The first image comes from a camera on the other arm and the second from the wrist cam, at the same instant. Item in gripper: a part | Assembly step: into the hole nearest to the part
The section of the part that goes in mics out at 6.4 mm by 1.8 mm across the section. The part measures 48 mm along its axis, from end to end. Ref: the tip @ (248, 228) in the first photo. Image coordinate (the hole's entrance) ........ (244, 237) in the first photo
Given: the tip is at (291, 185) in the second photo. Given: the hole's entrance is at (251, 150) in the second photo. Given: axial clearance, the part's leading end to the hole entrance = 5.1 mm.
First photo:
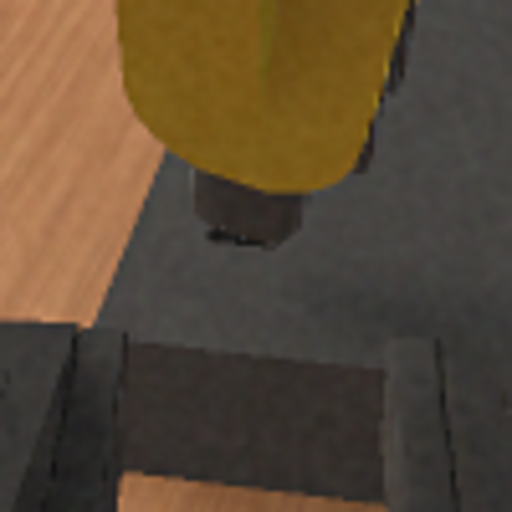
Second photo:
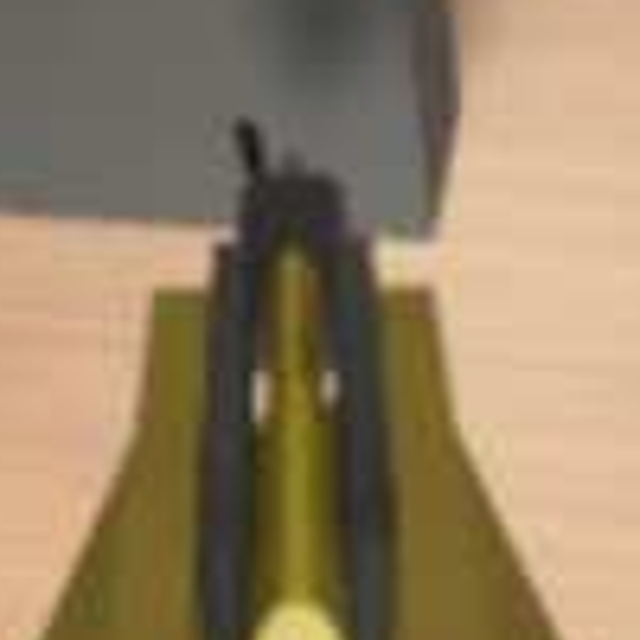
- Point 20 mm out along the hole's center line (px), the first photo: (226, 42)
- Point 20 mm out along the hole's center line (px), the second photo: (186, 351)
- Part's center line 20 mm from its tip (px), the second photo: (294, 360)
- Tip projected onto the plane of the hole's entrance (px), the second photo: (305, 137)
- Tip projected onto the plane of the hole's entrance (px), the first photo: (252, 275)
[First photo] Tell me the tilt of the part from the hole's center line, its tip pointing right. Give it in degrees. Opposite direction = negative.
-6
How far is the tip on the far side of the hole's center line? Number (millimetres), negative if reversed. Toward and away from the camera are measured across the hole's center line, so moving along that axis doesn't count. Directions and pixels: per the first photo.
-5
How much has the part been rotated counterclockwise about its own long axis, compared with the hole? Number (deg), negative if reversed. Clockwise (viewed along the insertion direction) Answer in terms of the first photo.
-6
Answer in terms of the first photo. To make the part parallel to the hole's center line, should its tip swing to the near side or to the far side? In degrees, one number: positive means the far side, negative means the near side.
-17
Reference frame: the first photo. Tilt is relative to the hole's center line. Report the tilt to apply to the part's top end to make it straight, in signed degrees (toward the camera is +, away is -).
-17°
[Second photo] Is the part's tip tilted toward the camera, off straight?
No.
